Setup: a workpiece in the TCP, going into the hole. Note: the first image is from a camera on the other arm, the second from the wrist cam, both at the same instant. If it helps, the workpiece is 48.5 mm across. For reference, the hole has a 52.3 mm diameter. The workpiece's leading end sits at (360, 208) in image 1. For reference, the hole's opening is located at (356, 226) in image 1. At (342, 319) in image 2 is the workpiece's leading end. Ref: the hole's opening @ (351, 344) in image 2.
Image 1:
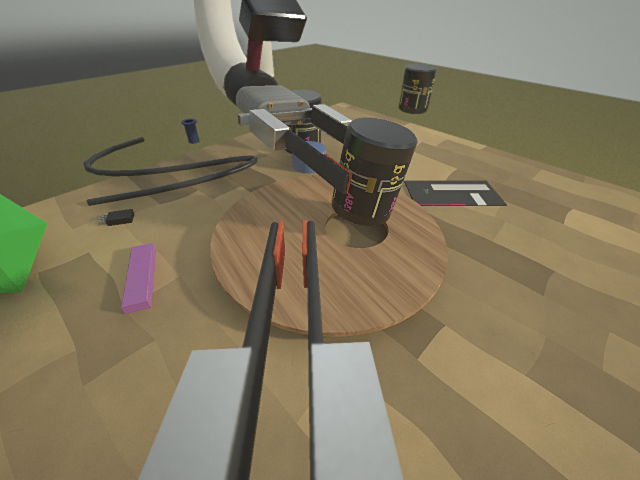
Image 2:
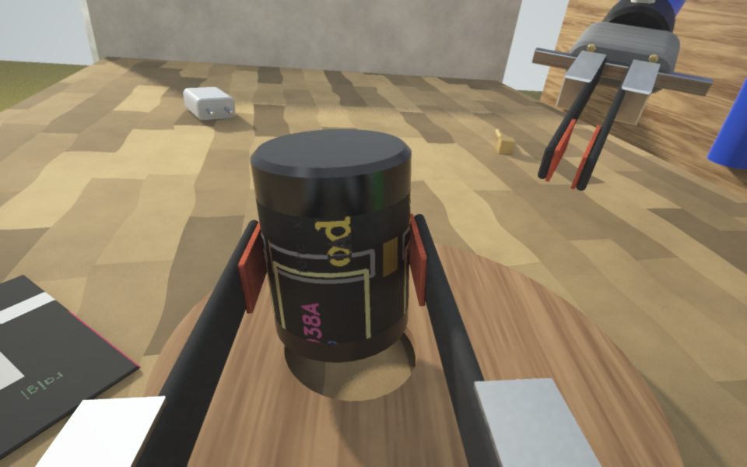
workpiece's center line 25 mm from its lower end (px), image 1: (368, 182)
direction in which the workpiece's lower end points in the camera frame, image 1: [-0.15, 0.76, 0.63]
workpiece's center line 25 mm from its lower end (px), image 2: (338, 261)
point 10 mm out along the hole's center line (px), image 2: (353, 325)
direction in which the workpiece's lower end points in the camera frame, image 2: [0.02, 0.90, 0.44]
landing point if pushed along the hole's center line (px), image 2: (340, 348)
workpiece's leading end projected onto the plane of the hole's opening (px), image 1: (358, 223)

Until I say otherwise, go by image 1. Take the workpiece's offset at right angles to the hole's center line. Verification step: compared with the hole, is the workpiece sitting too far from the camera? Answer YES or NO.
YES

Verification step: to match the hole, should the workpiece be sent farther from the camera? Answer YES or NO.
NO

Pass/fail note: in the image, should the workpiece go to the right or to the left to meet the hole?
To the left

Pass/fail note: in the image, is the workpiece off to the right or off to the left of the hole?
Off to the right

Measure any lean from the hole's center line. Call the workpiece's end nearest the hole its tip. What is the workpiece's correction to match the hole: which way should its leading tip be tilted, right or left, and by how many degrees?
Right, 8 degrees

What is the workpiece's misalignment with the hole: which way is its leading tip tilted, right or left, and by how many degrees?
Left, 8 degrees

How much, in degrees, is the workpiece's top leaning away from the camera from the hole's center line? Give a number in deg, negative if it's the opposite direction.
+1

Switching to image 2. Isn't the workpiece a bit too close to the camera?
Yes

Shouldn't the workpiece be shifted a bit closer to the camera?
No
